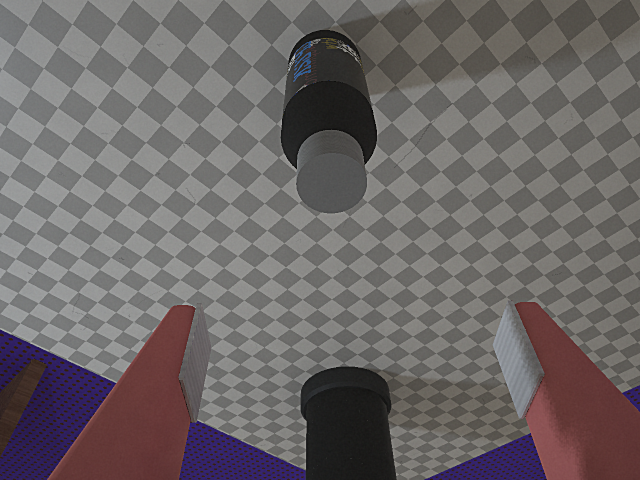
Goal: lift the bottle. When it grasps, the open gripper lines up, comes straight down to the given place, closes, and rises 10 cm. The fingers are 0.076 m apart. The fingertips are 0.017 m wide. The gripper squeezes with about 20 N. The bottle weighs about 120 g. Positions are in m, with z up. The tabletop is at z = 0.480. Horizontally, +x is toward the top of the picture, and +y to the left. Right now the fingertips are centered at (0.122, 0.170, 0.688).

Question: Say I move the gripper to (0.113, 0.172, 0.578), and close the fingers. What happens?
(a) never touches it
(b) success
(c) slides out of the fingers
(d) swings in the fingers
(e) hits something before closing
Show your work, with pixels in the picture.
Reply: Open fingertips: (246, 150) and (417, 148)
Their height above the table: 0.098 m
Way in: clear.
The fingers overlap it by 0.030 m from their tips.
Width at the pads: 0.035 m
Once gripped, the pads press on it about 25° from head-on.
Weight: about 120 g
Center of mass: (327, 107), 0.001 m horizontally from the middle of where it's gripped
The pads can hold that.
Answer: b

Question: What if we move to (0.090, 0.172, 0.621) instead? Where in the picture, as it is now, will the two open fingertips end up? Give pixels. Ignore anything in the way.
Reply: (241, 252) and (428, 251)

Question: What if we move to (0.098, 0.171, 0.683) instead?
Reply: (216, 367) and (471, 364)

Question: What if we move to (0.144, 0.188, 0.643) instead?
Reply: (160, 161) and (412, 159)
